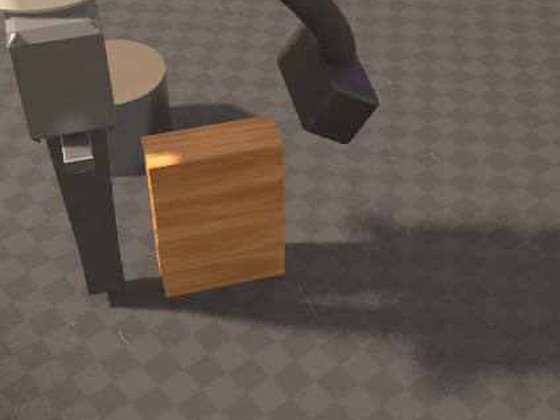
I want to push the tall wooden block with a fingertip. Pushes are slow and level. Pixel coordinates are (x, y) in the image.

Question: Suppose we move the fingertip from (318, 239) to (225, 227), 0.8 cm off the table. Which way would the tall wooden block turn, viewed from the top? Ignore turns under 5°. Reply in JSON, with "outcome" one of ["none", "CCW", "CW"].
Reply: {"outcome": "CCW"}
